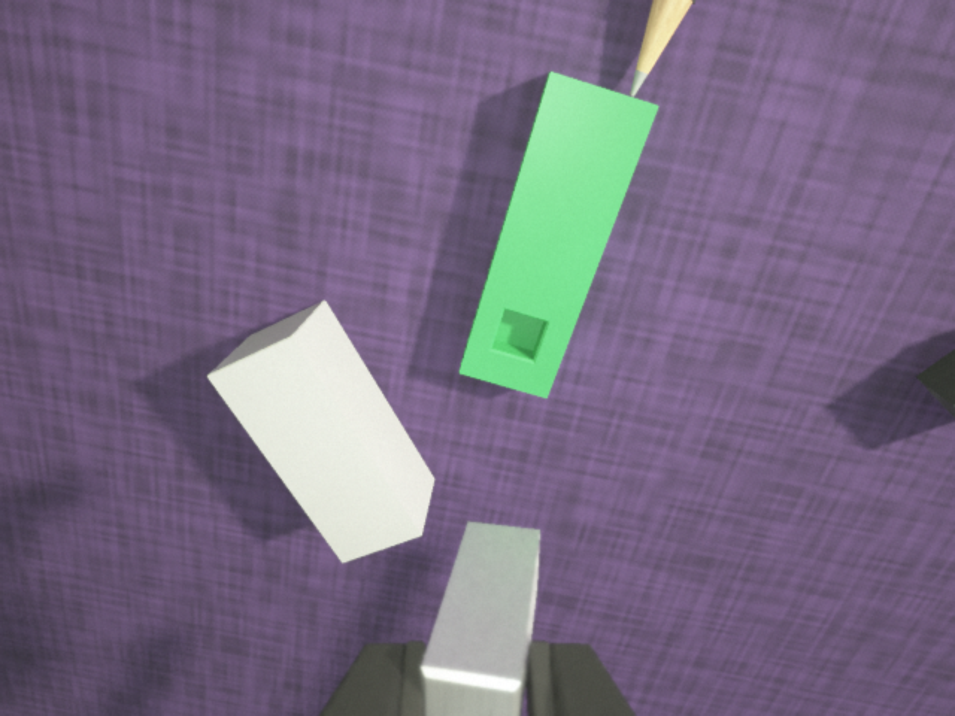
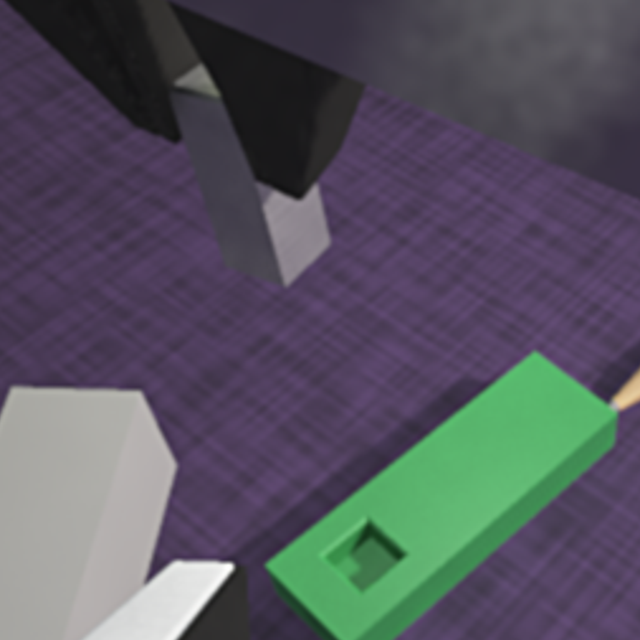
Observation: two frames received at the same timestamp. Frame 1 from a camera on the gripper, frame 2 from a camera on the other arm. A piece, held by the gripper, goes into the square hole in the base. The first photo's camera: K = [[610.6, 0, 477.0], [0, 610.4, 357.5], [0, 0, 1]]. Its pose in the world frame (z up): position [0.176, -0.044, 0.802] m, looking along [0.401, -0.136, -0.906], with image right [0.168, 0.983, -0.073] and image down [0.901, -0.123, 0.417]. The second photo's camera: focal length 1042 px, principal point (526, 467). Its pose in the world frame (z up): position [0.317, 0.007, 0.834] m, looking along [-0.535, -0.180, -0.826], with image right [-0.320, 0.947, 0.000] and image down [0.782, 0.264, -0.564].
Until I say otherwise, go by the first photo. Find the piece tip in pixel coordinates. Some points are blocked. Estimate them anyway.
(503, 553)
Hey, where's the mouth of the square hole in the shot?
(518, 336)
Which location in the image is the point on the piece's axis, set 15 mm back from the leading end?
(485, 637)
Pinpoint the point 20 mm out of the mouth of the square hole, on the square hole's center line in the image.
(517, 371)
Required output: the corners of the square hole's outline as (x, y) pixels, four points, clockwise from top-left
(504, 310), (547, 322), (533, 361), (491, 349)
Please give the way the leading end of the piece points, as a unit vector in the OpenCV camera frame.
[0.17, -0.33, 0.93]
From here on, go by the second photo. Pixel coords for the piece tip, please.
(279, 258)
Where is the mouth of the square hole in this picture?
(364, 554)
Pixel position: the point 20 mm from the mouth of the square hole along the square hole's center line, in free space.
(349, 497)
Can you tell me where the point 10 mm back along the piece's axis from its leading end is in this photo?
(260, 192)
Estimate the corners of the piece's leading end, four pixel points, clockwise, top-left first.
(232, 268), (273, 231), (325, 248), (285, 287)
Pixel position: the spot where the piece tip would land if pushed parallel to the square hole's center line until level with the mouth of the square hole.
(357, 553)
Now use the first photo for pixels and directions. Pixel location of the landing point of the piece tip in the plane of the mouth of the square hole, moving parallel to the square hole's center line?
(514, 337)
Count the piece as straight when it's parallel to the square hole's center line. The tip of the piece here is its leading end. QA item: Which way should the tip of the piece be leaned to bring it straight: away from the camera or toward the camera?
The tip should be leaned 4.7° toward the camera.
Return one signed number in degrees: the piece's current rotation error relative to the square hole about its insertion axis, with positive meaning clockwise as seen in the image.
-15.7
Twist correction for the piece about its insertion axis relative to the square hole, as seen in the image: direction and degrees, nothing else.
clockwise 15.7°
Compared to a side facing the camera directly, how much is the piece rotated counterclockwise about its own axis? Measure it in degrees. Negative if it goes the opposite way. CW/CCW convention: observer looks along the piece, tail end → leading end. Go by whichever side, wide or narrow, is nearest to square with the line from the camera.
+8.3
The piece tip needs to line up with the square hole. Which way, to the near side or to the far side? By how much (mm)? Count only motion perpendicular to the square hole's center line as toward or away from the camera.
0 mm
